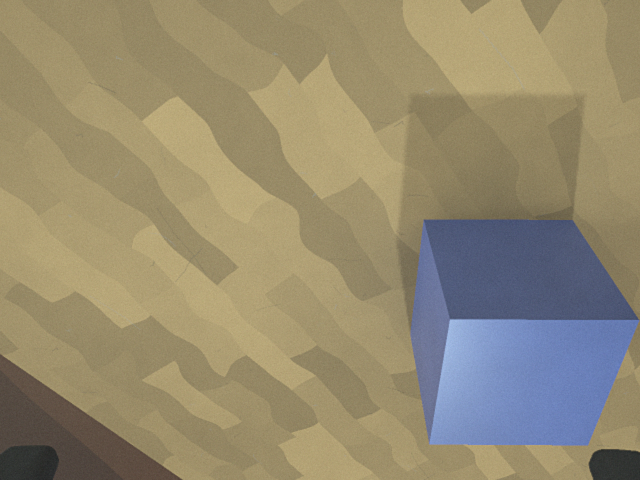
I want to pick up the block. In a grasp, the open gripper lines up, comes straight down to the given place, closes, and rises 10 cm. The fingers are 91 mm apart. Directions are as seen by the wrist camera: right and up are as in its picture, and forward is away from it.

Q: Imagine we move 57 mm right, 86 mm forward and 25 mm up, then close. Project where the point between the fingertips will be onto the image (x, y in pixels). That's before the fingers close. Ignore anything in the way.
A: [498, 278]

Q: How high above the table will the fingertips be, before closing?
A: 18 mm

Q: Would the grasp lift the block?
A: Yes.
